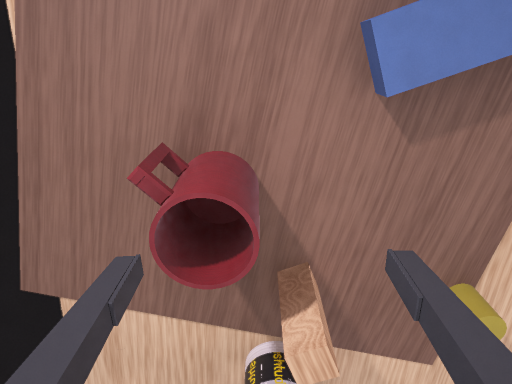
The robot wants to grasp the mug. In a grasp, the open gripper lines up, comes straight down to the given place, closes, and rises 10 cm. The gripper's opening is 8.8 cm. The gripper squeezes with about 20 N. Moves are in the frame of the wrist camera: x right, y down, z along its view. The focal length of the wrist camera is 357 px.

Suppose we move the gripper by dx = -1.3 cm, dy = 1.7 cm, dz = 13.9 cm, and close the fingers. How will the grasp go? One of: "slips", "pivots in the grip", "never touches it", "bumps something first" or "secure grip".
bumps something first

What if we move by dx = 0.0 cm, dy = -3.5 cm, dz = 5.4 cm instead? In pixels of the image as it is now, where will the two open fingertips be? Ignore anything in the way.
(174, 175) and (346, 171)

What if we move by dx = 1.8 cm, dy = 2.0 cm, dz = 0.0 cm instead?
(191, 318) and (435, 314)
